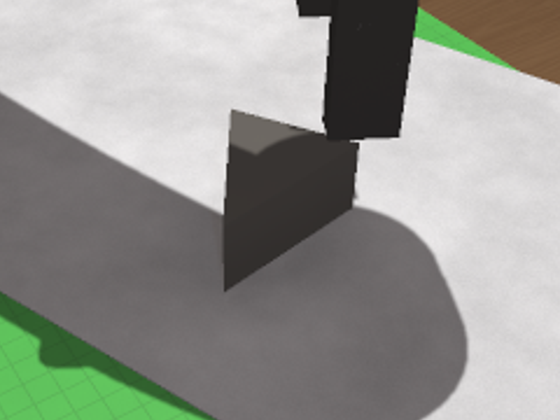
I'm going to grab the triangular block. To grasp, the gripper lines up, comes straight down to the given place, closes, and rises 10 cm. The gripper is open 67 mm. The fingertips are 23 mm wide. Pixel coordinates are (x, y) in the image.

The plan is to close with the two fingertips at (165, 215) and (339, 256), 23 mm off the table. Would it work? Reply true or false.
true
